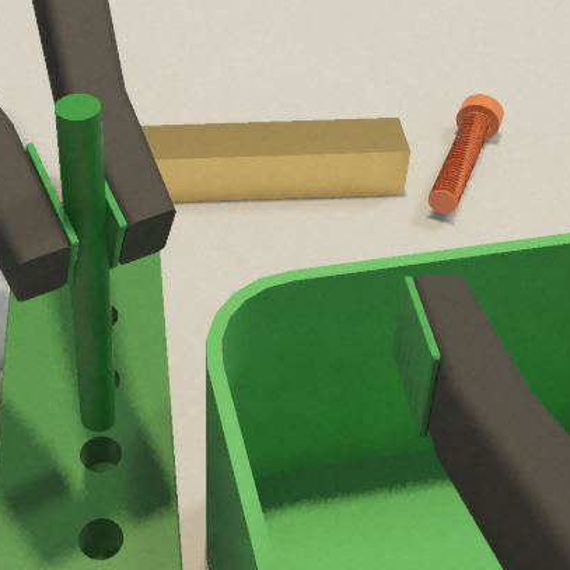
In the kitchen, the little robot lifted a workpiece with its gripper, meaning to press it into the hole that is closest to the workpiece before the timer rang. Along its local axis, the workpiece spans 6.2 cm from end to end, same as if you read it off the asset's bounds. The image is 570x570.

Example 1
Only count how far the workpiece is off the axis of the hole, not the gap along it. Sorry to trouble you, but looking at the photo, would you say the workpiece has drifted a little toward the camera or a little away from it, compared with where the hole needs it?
toward
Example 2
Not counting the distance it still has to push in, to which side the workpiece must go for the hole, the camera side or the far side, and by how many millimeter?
To the far side, 1.3 mm.
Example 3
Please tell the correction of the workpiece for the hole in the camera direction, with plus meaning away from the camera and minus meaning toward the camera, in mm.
+1.3 mm
